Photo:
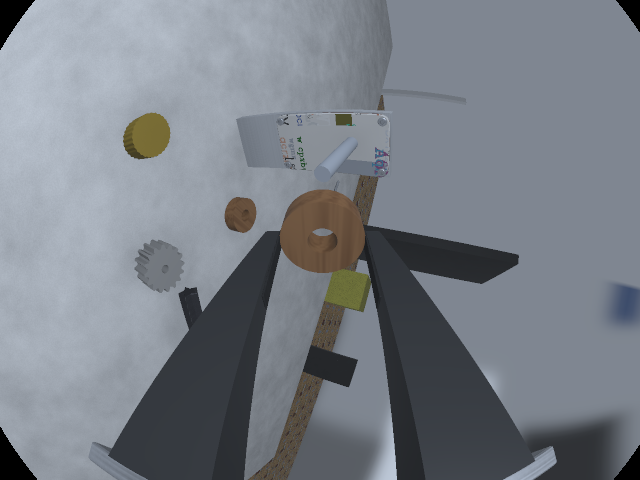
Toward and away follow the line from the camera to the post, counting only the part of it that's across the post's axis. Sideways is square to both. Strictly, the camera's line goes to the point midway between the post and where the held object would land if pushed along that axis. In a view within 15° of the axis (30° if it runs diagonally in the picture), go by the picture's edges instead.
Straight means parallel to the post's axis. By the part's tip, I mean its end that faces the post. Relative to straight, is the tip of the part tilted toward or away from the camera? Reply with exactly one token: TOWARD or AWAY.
AWAY
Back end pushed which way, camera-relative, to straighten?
Away from the camera.
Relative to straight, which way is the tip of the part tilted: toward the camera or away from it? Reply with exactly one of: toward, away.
away
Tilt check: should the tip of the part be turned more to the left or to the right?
right
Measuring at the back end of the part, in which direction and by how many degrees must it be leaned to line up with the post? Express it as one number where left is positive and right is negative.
+14°
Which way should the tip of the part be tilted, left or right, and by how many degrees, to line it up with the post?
Right, 14 degrees
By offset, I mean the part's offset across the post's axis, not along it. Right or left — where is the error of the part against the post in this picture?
Right
